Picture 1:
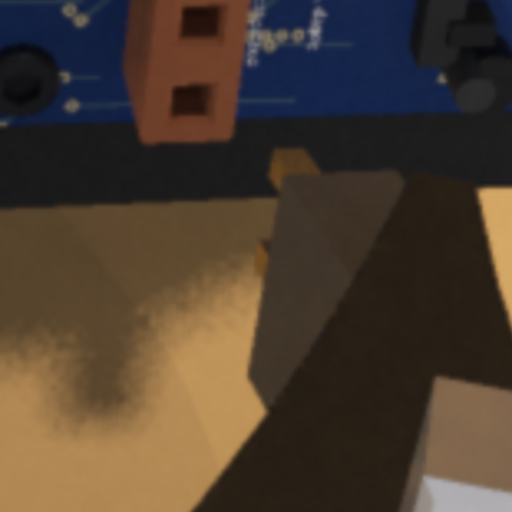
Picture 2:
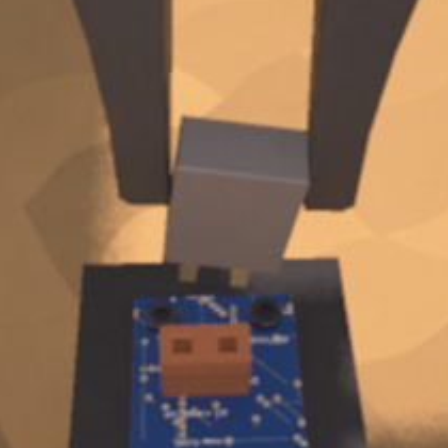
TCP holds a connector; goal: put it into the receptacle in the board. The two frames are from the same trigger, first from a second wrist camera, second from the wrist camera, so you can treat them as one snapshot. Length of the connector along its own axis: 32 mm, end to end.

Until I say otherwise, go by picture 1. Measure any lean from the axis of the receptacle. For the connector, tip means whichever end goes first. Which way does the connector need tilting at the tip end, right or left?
Right

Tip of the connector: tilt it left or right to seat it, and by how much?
Right by 9°

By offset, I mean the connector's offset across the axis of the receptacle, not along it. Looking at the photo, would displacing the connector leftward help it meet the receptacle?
Yes

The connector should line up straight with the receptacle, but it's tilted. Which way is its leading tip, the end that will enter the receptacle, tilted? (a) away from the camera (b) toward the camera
a

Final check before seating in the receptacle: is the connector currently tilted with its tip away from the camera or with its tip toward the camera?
It is tilted with its tip 5° away from the camera.

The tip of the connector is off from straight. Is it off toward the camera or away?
away

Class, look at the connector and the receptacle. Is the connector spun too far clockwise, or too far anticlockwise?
clockwise
